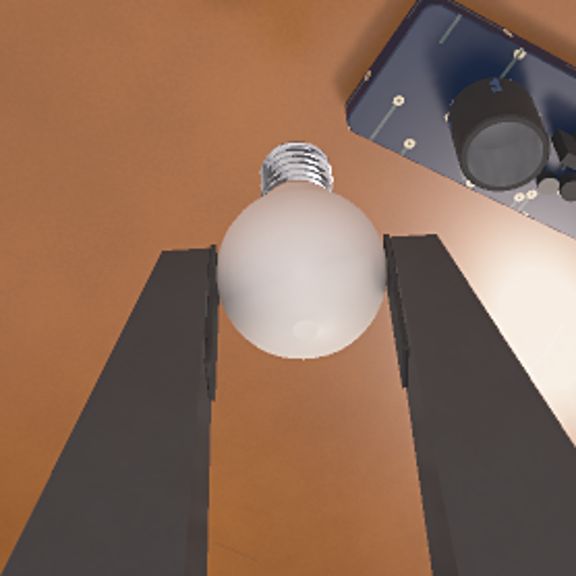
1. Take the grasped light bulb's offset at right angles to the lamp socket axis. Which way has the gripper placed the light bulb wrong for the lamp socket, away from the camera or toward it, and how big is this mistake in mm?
Toward the camera, 9 mm.
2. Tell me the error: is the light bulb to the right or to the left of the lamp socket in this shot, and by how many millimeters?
To the left, 36 millimeters
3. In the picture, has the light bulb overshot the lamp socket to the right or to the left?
It has overshot to the left.
